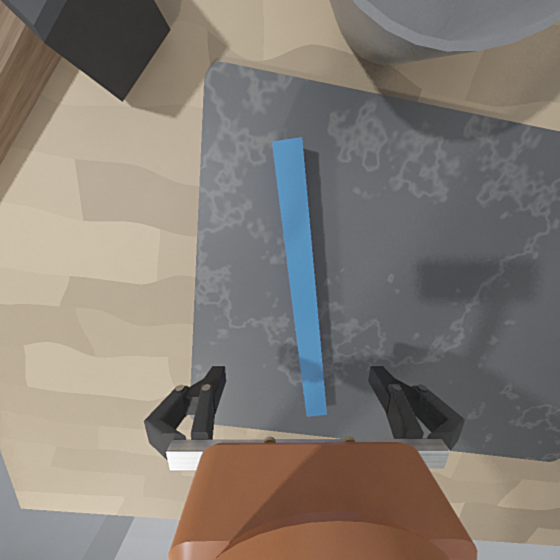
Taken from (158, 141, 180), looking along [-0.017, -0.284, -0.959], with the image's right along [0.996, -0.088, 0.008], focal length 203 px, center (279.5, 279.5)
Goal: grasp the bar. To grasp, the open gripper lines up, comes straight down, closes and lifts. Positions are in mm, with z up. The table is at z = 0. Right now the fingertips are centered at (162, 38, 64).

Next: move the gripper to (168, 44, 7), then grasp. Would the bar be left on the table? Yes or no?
No

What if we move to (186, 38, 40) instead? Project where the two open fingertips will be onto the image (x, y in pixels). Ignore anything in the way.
(263, 349) and (386, 349)

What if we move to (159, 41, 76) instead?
(215, 384) and (372, 384)

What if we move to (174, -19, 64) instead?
(253, 434) and (381, 434)

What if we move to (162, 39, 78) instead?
(220, 389) and (378, 388)

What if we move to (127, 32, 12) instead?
(203, 342) and (308, 342)

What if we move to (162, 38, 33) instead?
(235, 346) and (353, 346)

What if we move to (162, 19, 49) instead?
(234, 379) and (359, 379)

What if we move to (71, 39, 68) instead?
(92, 386) and (238, 386)
